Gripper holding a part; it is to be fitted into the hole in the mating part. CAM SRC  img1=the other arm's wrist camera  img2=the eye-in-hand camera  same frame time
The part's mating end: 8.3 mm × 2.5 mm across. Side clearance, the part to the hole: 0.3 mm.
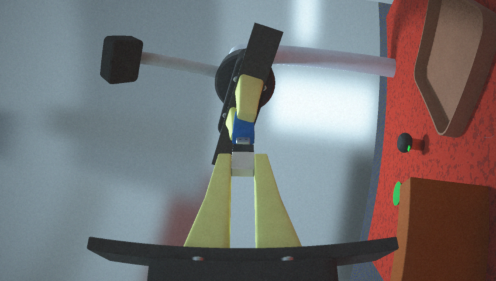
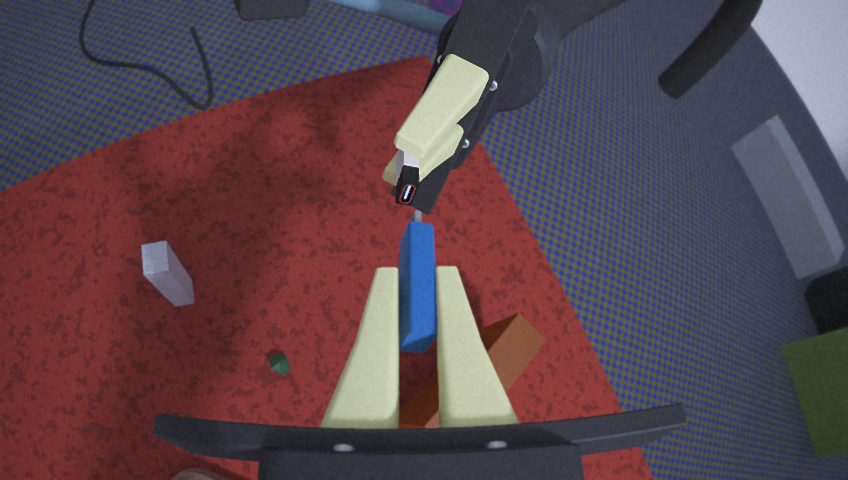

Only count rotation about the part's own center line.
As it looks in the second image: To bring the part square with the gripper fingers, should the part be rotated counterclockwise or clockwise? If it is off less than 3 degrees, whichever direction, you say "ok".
Counterclockwise

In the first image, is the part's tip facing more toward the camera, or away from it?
Toward
